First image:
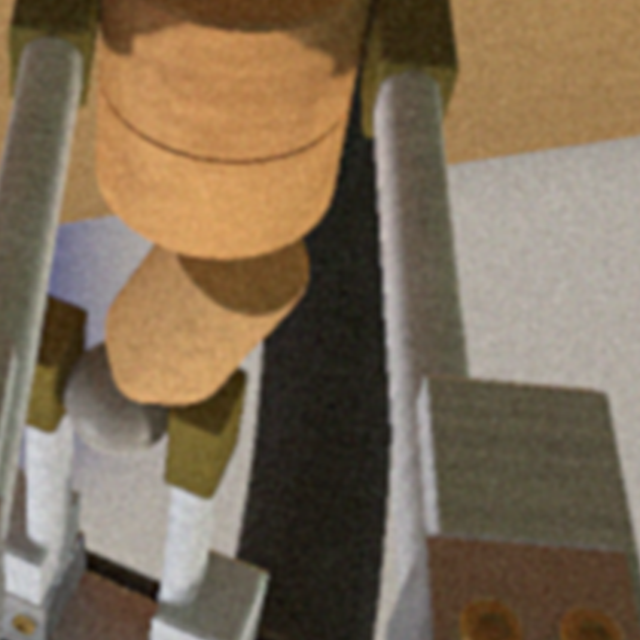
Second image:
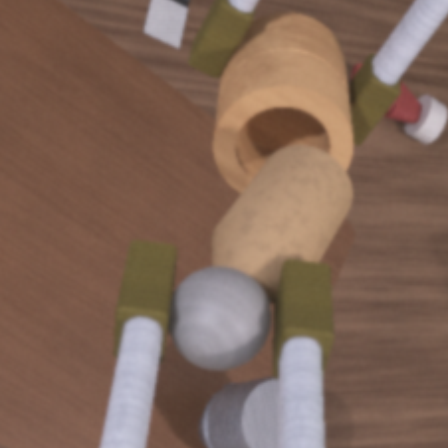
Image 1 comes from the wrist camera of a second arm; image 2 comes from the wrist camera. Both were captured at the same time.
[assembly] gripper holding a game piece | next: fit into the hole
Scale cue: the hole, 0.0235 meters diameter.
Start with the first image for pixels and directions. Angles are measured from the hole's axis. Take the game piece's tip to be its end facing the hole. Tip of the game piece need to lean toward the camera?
No
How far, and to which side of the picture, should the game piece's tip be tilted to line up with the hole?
20° to the left
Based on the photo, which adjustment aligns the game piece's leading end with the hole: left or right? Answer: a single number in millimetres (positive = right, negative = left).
-6
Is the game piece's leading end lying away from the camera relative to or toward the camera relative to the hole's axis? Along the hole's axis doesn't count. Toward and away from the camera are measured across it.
Toward
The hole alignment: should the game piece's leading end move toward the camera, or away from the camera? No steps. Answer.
Away
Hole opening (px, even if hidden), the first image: (215, 166)
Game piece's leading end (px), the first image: (243, 247)
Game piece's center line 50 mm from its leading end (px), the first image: (124, 393)
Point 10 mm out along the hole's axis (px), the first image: (209, 213)
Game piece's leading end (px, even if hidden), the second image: (306, 187)
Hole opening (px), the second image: (282, 148)
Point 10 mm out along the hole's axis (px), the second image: (282, 171)
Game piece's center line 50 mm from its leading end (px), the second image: (221, 315)
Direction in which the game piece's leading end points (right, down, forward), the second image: [0.42, -0.58, 0.70]
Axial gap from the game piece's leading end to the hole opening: 15 mm
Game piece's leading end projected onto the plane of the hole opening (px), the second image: (305, 151)
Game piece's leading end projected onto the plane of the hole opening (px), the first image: (252, 178)
